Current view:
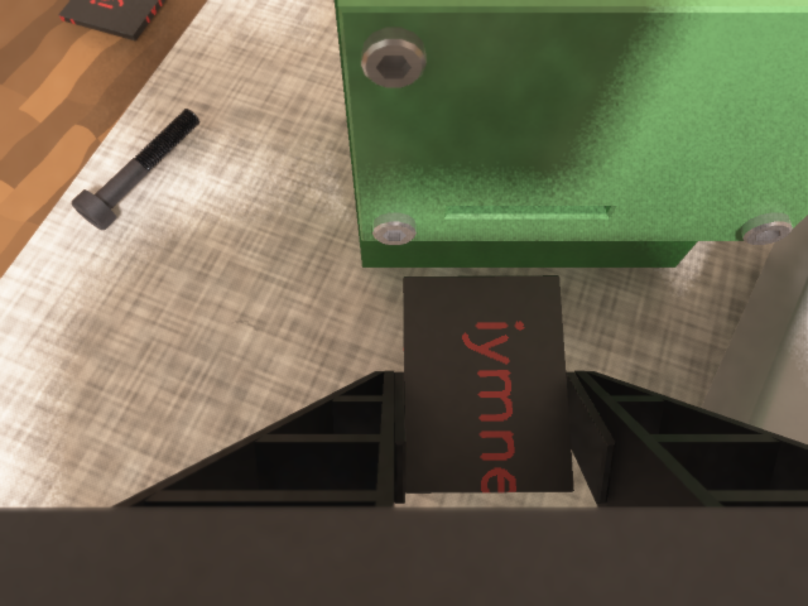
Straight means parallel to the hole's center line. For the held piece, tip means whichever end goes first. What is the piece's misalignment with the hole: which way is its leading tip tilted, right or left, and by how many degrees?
Right, 2 degrees
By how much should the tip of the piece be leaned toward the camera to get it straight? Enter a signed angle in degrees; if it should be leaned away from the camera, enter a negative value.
-12°
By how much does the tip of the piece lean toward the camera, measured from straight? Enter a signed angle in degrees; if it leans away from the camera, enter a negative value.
12°
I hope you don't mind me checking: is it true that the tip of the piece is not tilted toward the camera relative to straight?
No
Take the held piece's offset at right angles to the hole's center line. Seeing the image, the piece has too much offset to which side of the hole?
The left
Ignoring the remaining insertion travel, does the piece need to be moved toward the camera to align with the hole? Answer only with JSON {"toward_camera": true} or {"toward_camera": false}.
{"toward_camera": true}
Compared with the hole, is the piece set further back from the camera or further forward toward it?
Further back
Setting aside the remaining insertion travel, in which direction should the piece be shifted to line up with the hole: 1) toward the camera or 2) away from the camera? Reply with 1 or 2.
1
